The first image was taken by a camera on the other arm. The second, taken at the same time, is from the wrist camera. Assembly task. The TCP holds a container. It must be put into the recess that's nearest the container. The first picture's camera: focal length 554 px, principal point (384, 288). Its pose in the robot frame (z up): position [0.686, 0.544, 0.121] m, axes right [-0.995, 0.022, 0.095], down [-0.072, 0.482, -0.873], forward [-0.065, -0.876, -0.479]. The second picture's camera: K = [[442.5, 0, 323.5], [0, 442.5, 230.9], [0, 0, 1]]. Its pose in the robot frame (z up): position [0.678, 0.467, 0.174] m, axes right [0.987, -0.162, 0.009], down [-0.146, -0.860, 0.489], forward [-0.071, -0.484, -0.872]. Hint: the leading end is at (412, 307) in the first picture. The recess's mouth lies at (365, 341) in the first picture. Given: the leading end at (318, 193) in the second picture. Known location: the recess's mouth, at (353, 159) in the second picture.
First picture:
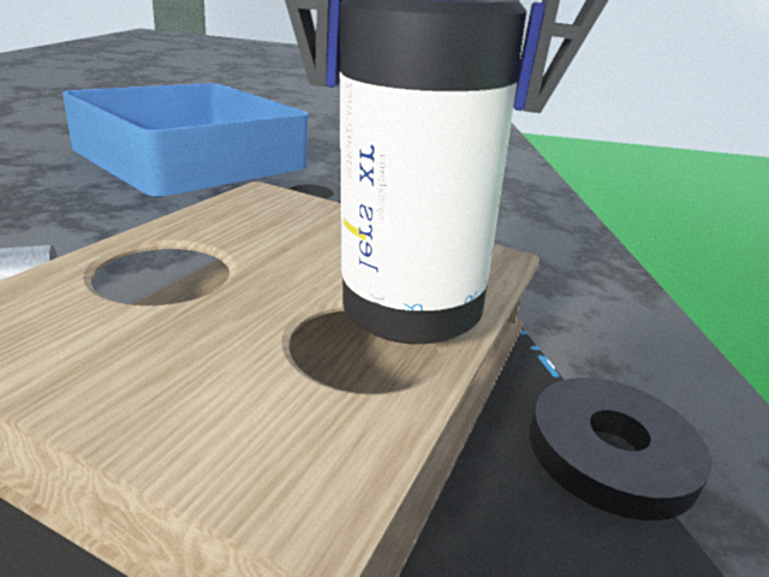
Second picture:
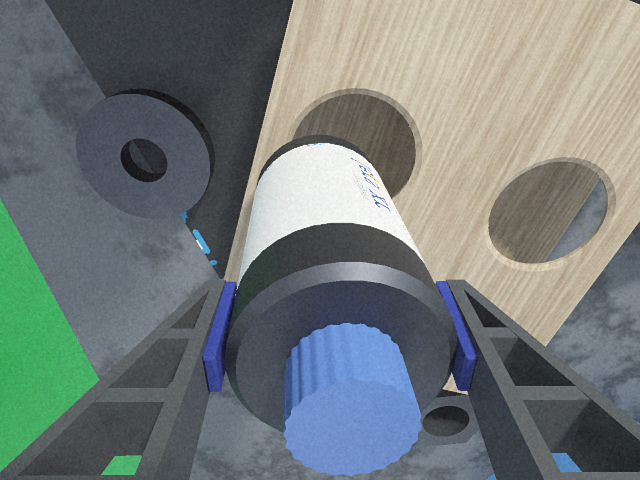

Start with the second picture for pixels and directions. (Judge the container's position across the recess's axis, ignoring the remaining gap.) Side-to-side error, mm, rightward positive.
-12.5 mm
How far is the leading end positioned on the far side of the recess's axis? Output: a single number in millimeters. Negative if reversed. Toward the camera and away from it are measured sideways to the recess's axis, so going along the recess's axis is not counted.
7.5
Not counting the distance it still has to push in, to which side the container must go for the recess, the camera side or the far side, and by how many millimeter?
To the camera side, 7.5 mm.
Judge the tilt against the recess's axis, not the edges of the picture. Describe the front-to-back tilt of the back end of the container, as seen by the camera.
Leaning toward the camera
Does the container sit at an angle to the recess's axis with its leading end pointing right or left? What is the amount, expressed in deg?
3.5° left
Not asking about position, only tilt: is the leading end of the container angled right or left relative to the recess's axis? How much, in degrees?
3.5° left
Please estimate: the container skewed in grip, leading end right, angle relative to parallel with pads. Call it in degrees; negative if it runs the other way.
-3.3
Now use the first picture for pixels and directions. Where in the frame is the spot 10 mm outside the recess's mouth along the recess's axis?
(367, 311)
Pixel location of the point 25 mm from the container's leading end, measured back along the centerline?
(417, 227)
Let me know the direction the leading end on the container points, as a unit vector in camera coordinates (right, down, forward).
[-0.03, 0.86, 0.51]
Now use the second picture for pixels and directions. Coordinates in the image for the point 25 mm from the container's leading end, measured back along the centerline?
(323, 227)
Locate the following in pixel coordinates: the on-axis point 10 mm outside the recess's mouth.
(355, 170)
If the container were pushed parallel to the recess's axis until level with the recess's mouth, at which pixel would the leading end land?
(318, 183)
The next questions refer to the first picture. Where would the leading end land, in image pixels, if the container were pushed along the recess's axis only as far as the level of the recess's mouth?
(409, 331)
